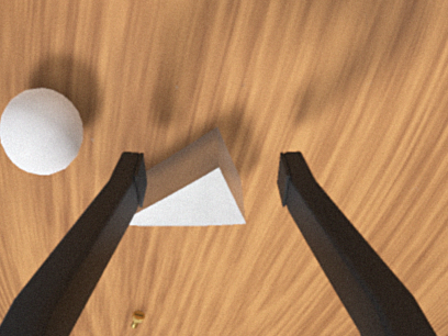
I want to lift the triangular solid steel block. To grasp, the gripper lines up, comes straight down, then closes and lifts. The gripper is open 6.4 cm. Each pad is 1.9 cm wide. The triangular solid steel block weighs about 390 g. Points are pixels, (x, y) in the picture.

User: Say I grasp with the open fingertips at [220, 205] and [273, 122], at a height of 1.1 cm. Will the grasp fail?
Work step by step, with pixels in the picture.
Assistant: Way in: clear.
The fingers overlap it by 2.5 cm from their tips.
They meet a corner or a slope.
That's too steep for friction to hold.
Answer: Yes
